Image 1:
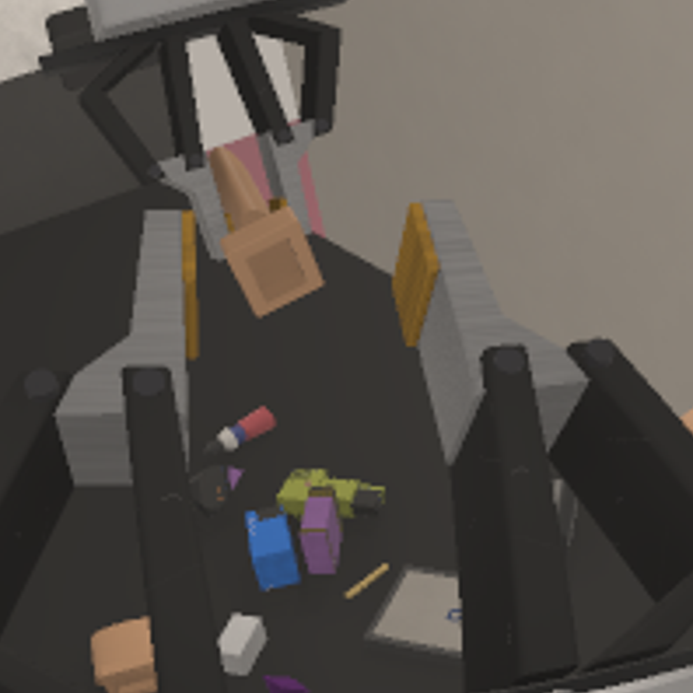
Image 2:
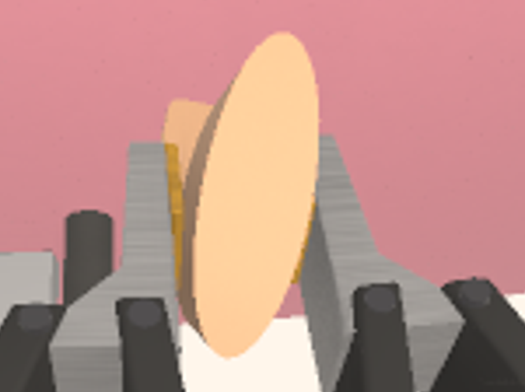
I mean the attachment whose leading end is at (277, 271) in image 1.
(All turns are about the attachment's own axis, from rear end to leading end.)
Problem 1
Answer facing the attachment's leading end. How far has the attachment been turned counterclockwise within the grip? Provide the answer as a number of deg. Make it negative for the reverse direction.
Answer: 13

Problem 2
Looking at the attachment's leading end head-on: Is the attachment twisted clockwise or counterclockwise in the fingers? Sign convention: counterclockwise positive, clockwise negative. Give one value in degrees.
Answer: 13

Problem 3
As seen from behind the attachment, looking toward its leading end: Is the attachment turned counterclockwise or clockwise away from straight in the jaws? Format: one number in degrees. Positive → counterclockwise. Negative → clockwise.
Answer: -13
